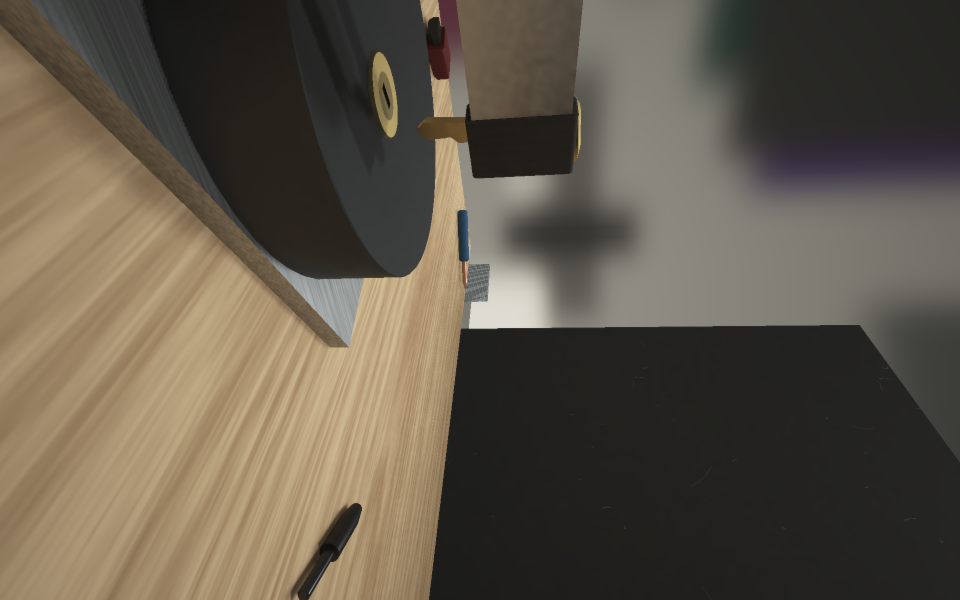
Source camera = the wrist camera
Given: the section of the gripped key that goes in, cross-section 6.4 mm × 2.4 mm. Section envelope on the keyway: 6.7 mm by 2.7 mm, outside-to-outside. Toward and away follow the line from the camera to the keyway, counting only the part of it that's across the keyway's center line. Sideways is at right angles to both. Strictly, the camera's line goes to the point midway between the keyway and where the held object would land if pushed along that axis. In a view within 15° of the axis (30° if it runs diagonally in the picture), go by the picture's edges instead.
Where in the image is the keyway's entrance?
[386, 96]
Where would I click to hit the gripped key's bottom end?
[419, 129]
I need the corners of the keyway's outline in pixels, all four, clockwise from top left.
[383, 82], [390, 104], [388, 110], [381, 88]
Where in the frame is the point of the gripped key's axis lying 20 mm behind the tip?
[487, 130]
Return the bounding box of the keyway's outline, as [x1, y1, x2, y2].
[381, 82, 390, 110]
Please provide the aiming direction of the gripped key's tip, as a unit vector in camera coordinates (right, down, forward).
[-0.94, -0.14, 0.31]
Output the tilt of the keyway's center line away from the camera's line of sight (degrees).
73.7
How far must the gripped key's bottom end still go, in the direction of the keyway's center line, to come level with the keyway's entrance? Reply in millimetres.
9.6 mm
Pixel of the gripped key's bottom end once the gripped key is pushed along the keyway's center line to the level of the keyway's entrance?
[385, 132]
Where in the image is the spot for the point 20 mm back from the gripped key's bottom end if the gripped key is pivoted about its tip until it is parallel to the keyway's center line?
[491, 125]
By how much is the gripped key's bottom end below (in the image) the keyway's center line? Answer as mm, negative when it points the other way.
+9.0
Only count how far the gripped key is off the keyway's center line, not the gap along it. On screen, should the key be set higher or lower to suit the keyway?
higher
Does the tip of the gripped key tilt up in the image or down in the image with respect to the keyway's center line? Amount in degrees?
3.1° up
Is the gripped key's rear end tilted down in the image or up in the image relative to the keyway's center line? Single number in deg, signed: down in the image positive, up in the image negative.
+3.1
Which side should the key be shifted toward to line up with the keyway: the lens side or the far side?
the far side
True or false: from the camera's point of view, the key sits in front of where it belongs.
True
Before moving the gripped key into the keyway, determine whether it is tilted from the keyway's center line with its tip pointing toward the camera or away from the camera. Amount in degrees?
14.8° away
